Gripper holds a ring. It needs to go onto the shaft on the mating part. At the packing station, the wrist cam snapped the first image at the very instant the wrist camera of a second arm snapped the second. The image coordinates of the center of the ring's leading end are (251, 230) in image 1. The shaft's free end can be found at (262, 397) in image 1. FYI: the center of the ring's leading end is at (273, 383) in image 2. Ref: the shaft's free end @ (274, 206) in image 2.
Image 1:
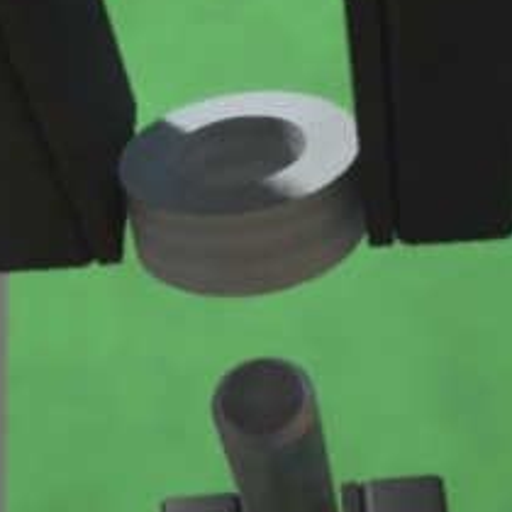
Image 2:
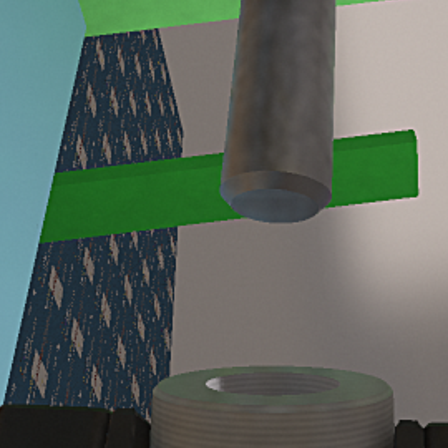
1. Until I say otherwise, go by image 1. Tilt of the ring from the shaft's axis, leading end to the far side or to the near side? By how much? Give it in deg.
near side, 20.0°
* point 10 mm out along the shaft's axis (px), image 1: (238, 308)
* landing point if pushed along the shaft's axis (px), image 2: (281, 248)
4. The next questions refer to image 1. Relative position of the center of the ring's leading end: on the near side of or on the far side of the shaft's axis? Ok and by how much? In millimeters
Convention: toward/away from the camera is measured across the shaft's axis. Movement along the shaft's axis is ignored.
far side, 6.7 mm
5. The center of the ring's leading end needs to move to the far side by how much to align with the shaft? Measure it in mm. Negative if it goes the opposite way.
-6.7
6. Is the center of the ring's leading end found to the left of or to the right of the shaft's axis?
right
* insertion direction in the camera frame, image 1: [0.15, 0.58, 0.80]
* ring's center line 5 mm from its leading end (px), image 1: (239, 157)
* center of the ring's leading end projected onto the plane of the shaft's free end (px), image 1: (267, 302)
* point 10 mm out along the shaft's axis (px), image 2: (261, 400)
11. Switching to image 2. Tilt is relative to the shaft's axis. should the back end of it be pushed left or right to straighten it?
left
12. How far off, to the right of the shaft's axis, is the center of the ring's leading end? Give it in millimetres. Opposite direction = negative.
0.6
